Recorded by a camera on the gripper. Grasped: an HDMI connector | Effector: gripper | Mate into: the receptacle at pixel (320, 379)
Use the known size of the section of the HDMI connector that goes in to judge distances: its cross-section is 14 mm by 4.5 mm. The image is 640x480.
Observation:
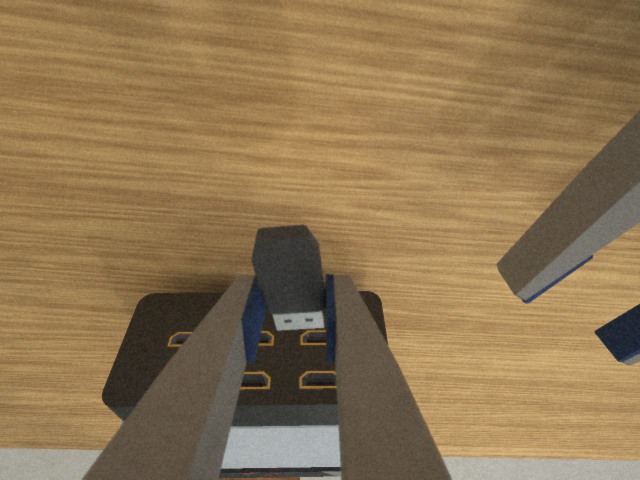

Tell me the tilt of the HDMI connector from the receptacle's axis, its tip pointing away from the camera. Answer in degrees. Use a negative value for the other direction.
-6
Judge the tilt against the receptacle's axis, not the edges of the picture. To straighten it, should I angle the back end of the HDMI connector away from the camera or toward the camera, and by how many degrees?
Toward the camera, 6 degrees
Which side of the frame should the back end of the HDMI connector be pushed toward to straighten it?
Right
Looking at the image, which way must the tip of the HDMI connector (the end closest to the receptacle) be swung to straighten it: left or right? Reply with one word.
left
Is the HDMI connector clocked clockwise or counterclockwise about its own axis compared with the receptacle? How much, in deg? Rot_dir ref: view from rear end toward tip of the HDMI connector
1° clockwise
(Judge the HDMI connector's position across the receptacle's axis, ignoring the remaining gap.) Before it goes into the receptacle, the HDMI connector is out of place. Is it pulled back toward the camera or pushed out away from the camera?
Pulled back
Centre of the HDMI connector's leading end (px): (300, 323)
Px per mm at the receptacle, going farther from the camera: 2.5
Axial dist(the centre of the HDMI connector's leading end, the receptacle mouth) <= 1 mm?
No
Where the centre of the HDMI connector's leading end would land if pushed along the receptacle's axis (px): (305, 385)
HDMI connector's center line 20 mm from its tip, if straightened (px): (298, 282)
